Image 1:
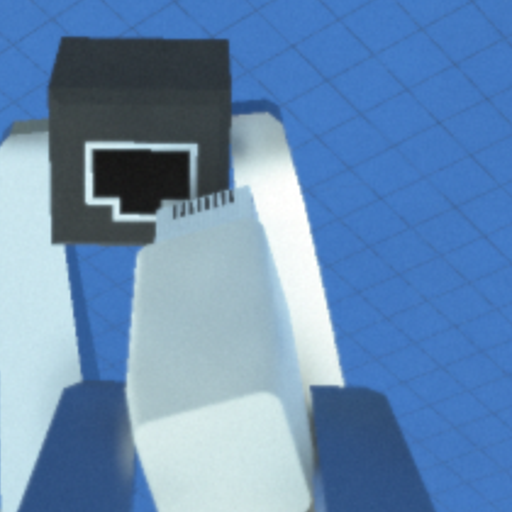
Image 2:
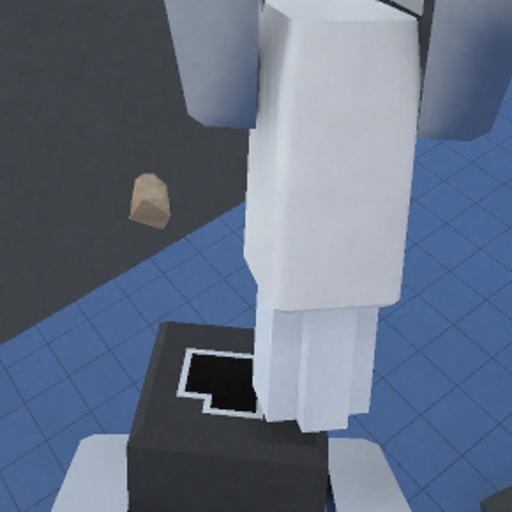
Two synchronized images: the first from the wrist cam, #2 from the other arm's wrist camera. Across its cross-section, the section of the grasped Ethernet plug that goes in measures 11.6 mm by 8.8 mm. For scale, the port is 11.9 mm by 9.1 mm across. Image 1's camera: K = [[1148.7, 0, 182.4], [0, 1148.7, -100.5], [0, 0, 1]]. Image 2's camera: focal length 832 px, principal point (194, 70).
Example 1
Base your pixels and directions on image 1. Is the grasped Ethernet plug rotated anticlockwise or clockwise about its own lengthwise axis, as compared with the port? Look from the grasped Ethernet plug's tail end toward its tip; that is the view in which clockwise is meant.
anticlockwise
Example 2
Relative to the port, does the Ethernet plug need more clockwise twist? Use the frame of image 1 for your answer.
Yes.
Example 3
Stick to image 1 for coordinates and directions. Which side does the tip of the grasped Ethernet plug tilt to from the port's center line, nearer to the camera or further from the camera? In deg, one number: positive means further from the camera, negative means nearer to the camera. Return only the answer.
+6
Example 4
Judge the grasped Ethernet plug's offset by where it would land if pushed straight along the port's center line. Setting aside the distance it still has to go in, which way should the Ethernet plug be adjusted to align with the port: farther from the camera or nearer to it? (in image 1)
Nearer
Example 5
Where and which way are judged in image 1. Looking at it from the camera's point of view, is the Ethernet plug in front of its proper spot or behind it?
behind
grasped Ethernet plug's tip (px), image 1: (210, 220)
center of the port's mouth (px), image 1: (141, 174)
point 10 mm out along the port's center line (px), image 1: (137, 220)
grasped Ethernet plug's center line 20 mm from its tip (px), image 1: (215, 309)
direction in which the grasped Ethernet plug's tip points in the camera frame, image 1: [0.00, -0.19, 0.98]
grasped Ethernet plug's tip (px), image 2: (309, 400)
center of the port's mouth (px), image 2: (237, 377)
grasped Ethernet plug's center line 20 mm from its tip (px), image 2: (321, 237)
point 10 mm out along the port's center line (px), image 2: (239, 307)
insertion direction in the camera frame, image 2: [-0.01, 0.94, 0.35]
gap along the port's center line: 2.1 mm
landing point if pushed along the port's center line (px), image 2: (308, 414)
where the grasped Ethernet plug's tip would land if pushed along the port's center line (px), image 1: (210, 211)
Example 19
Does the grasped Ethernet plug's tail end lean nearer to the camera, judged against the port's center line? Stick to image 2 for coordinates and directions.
no
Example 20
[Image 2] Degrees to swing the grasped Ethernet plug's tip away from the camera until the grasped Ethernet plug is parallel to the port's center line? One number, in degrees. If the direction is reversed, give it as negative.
+6
